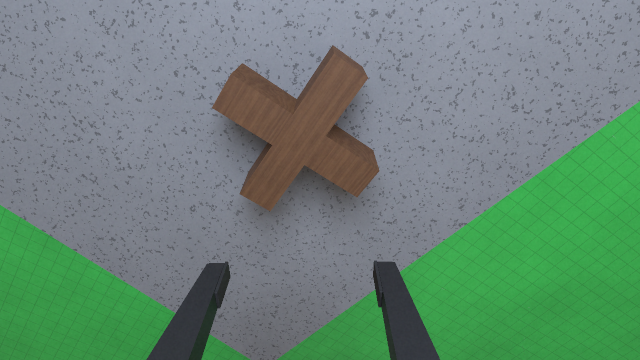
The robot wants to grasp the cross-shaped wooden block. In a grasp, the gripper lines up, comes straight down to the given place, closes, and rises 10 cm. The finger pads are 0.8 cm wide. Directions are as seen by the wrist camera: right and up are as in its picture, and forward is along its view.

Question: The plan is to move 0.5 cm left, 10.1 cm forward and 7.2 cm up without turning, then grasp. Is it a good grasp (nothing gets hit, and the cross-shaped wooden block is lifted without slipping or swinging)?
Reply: No.
